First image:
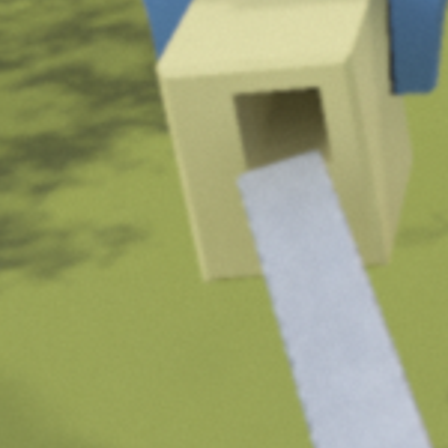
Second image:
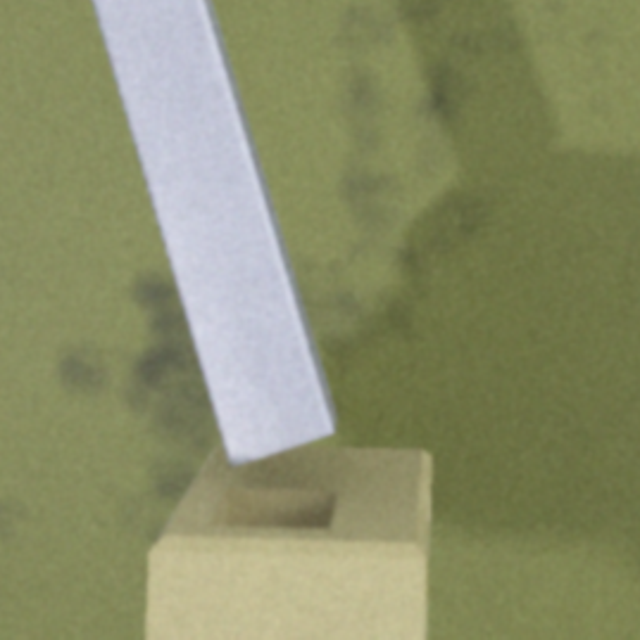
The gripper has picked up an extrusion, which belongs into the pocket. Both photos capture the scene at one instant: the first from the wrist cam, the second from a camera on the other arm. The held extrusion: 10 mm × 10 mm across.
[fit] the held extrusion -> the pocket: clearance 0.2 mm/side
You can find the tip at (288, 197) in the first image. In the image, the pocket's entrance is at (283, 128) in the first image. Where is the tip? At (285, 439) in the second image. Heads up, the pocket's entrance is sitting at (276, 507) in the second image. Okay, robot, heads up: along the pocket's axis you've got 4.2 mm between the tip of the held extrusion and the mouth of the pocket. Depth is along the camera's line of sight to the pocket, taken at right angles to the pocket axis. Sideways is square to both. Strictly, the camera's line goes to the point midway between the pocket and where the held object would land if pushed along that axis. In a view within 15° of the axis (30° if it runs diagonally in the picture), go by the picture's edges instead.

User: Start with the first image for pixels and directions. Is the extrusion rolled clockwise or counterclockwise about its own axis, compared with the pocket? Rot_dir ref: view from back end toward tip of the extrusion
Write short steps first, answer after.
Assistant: Across its tip, its midline runs from (246, 211) to (330, 183)
Matched to the pocket, that would run from (245, 208) to (330, 186)
So it's rolled about 5° counterclockwise
Final answer: Counterclockwise
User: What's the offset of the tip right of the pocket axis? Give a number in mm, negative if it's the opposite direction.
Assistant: 3.3
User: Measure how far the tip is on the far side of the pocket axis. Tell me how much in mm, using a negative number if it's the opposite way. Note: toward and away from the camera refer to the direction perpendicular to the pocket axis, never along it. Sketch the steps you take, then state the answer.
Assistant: The first image: tip at (288, 197), pocket at (283, 128)
The second image: tip at (285, 439), pocket at (276, 507)
Let g be the gap along the axis, d the offset away from the first image's camera, and s the offset to the right in the first image
s ≈ 3.3 mm
In the first image it looks 7.4 mm out along the axis: 0.51 g + 0.86 d - 0.01 s = 7.4
In the second image it looks 6.1 mm out along the axis: 0.95 g + 0.26 d + 0.17 s = 6.1
Solving: g = 4.1 mm, d = 6.2 mm
Final answer: 6.2
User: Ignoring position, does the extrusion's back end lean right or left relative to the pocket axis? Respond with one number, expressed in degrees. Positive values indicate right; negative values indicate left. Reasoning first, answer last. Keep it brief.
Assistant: Tip at (288, 197)
30 mm back along its center line: (337, 342)
If it were straight, that would be at (236, 348)
The difference has a component of 92.9 px right
At about 9.81 px/mm, that's 92.9 / 9.81 = 9.5 mm
Its back end leans asin(9.5 / 30) = 18° that way, so its tip points left
Final answer: 18
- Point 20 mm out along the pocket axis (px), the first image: (249, 217)
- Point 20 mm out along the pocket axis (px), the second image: (284, 283)
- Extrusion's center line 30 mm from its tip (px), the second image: (194, 134)
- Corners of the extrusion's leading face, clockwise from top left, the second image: (238, 445), (336, 413), (335, 432), (228, 467)
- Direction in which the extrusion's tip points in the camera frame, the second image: [0.30, 0.95, -0.06]
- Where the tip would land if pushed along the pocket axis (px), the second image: (283, 483)
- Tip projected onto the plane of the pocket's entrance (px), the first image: (294, 179)
